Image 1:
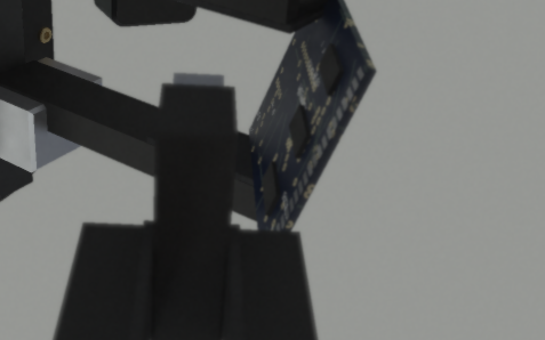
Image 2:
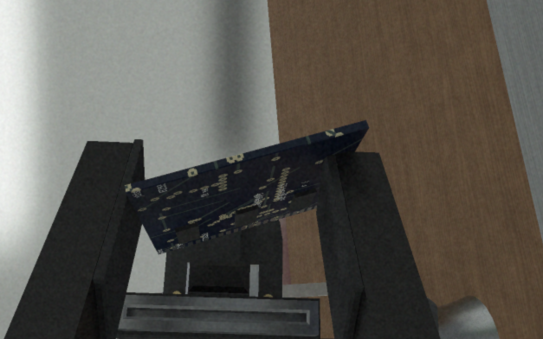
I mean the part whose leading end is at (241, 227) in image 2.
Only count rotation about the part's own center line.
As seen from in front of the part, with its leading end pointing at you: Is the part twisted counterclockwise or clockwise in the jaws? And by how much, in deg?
18 degrees clockwise

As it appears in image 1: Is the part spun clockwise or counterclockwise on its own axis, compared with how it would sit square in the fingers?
Clockwise

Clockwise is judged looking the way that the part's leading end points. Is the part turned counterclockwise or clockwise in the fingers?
Counterclockwise
